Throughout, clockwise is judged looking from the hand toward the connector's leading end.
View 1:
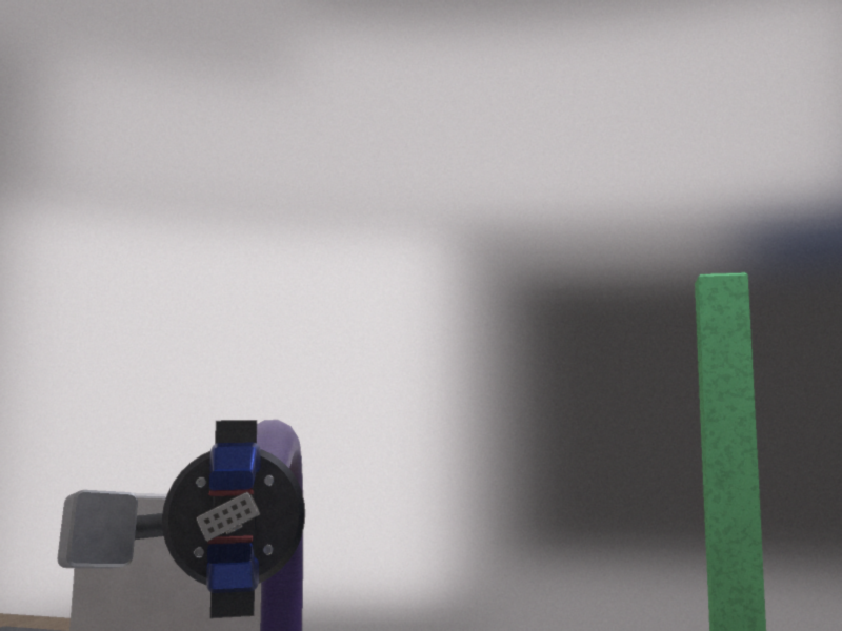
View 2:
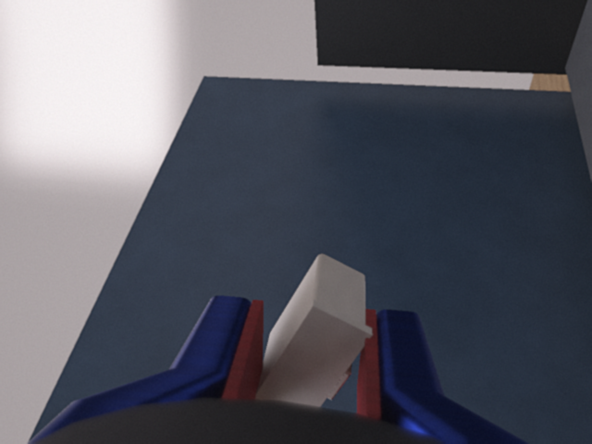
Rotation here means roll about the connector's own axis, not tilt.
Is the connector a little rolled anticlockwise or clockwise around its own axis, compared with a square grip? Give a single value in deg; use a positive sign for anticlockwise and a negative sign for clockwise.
-25
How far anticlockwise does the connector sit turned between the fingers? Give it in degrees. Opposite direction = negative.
-25
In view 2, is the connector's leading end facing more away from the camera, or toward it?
Away
